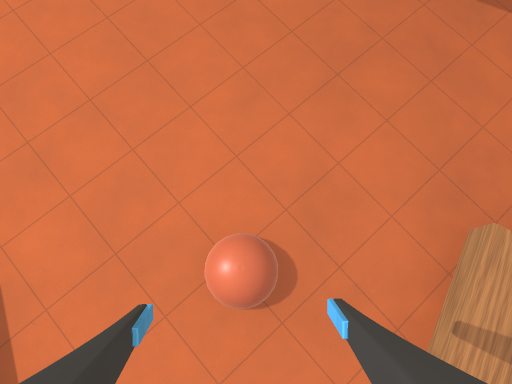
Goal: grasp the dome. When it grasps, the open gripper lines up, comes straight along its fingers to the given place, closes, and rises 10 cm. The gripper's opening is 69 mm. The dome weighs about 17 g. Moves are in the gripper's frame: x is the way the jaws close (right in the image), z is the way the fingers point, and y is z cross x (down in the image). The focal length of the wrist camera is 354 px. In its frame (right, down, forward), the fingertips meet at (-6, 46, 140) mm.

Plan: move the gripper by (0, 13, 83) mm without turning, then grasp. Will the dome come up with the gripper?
Yes.

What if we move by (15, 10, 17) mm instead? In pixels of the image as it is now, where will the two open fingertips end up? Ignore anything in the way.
(198, 317) and (350, 312)

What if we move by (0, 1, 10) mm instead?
(159, 304) and (321, 299)

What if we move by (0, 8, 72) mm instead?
(183, 275) and (297, 272)

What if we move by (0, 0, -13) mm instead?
(144, 326) and (336, 320)

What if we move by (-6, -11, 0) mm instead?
(138, 283) and (313, 278)

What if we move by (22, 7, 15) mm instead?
(213, 310) and (368, 305)

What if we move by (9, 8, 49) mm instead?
(194, 288) and (322, 285)
